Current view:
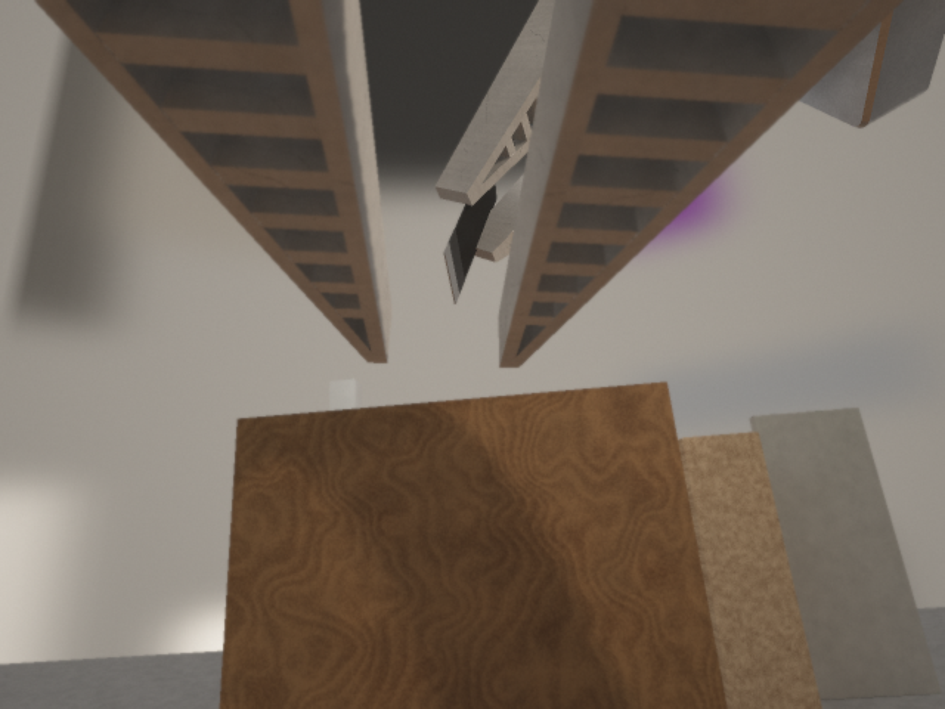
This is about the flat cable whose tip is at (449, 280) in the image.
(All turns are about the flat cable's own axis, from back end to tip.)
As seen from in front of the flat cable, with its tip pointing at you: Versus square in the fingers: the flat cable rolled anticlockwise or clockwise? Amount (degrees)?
13.5° clockwise
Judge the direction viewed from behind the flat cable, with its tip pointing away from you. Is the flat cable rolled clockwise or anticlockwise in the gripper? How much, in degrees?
13.5° anticlockwise
